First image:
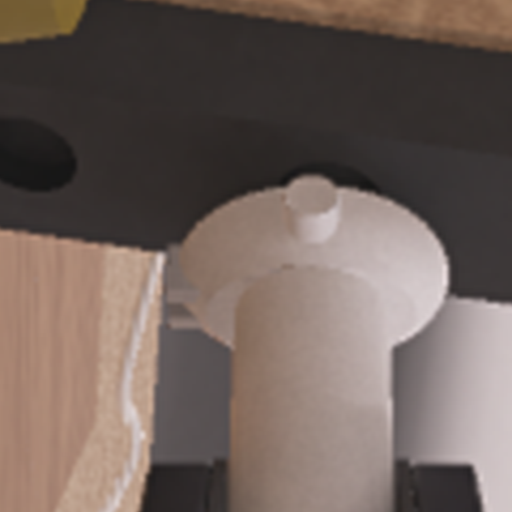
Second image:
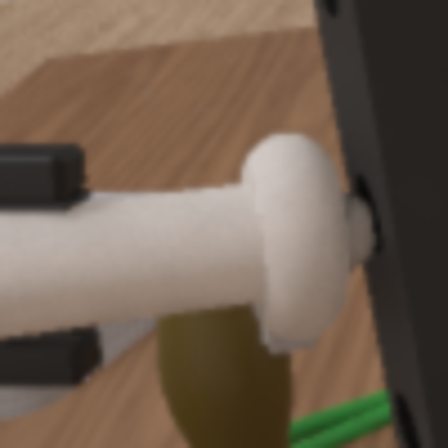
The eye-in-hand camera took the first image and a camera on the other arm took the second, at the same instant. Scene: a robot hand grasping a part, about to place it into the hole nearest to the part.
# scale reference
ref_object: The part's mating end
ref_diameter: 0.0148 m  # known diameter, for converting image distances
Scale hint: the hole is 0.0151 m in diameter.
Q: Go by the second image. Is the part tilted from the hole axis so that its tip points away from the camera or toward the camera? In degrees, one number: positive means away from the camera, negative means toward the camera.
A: 2
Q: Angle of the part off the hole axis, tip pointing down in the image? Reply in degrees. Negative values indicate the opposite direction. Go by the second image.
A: 8
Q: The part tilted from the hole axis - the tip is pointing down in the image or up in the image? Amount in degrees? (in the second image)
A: down, 8 deg
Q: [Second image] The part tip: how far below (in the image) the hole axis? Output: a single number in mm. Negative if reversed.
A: 2.5
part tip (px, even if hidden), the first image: [311, 206]
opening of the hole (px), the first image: [329, 199]
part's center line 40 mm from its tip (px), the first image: [311, 442]
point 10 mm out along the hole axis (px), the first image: [319, 252]
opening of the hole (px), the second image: [368, 213]
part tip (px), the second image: [365, 228]
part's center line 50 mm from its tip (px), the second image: [67, 266]
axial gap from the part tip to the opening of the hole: 1.2 mm
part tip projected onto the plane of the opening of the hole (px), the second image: [372, 227]
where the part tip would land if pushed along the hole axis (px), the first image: [312, 200]
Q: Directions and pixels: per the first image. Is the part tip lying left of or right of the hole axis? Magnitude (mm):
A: left, 2.3 mm
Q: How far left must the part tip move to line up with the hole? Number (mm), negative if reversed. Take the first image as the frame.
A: -2.3
